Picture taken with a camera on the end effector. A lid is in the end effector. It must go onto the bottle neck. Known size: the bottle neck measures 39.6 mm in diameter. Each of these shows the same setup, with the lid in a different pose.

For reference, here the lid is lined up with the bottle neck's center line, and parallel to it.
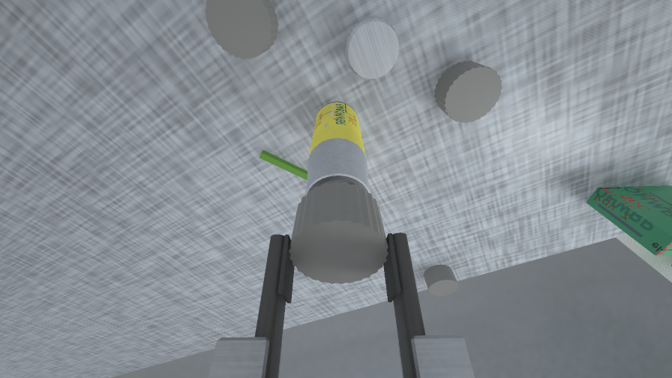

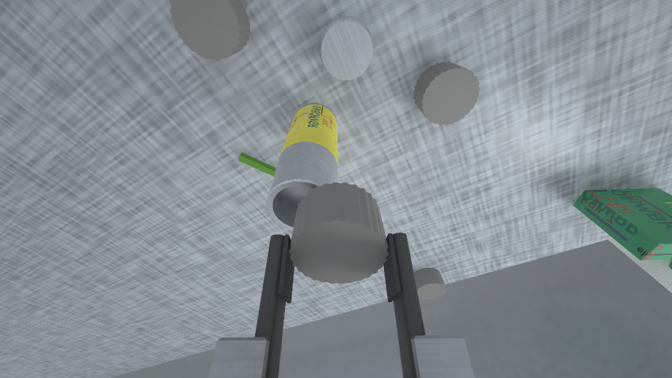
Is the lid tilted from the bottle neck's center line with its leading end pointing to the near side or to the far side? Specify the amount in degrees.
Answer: 0°
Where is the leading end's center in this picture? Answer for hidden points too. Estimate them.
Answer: (338, 215)

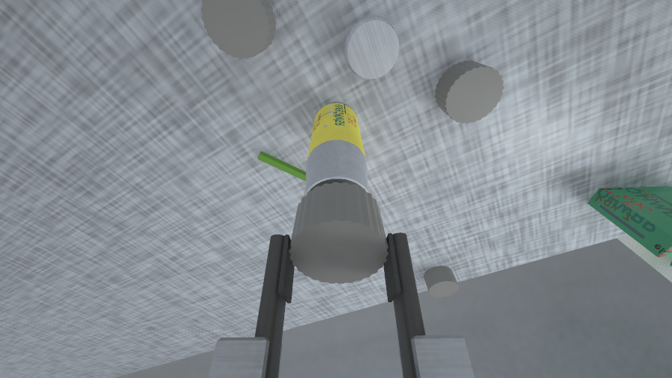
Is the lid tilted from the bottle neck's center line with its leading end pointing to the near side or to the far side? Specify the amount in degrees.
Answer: 0°
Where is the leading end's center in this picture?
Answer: (338, 215)

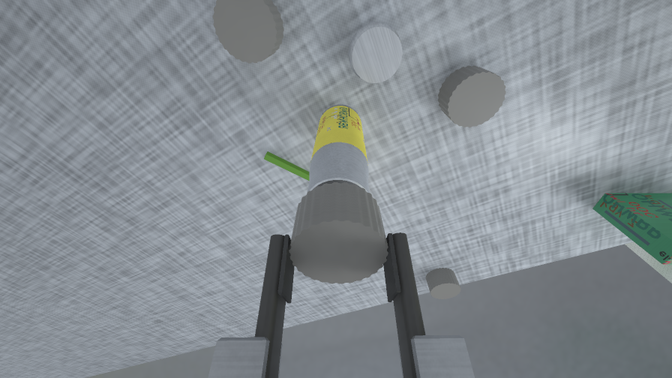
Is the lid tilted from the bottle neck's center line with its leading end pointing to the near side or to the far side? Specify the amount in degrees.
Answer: 0°
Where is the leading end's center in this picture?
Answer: (338, 215)

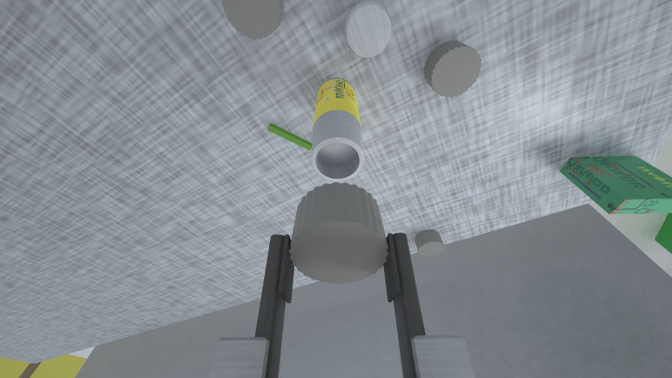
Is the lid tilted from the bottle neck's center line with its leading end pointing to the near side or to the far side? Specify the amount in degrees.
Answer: 5° to the far side
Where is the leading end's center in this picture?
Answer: (338, 215)

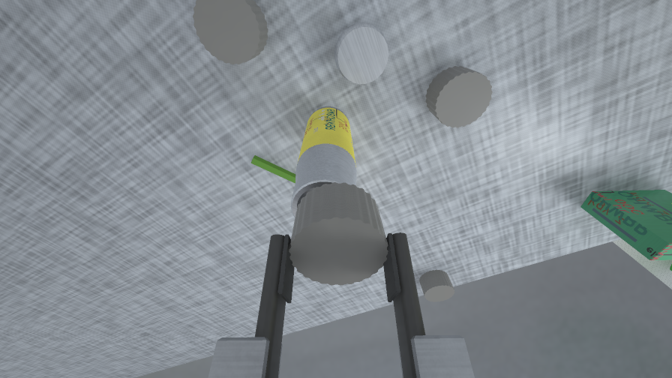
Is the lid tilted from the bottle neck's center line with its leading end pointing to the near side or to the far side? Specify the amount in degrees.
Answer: 2° to the far side
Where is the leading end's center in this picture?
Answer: (337, 217)

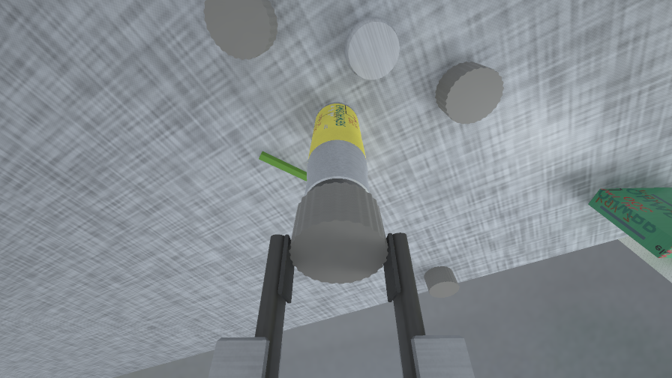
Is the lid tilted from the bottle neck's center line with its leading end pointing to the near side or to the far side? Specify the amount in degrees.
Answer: 0°
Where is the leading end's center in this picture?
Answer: (338, 215)

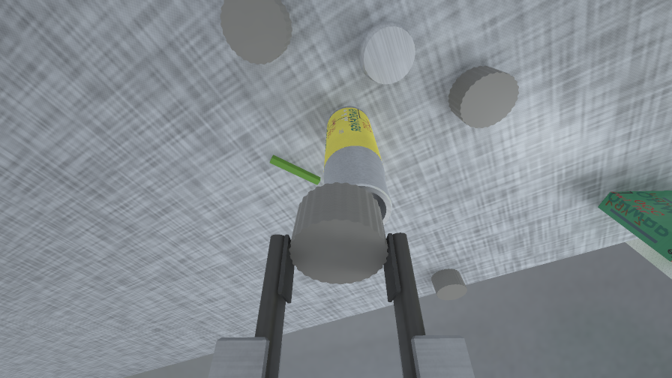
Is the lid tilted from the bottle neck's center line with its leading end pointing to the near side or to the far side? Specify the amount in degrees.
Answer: 1° to the far side
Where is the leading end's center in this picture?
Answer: (339, 216)
